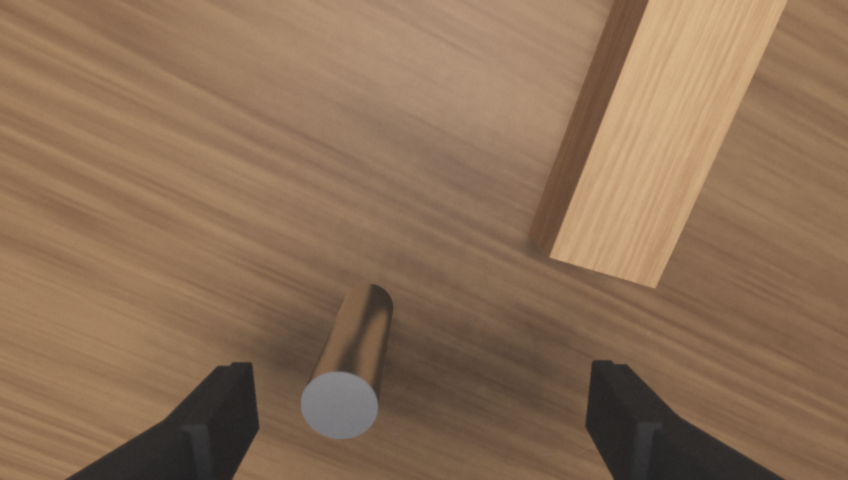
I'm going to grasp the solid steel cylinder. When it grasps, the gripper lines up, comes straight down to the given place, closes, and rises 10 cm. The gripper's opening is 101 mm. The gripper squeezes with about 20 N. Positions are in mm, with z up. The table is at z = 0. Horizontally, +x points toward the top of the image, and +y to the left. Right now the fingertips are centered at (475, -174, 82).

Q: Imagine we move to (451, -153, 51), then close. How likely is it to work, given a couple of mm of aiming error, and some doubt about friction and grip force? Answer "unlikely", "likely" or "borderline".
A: borderline

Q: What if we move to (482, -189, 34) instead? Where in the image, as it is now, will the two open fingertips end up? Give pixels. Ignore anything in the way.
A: (336, 310) and (585, 309)

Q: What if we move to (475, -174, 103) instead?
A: (227, 444) and (617, 442)

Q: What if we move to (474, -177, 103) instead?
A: (241, 447) and (630, 445)

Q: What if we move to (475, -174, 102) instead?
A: (230, 441) and (616, 439)
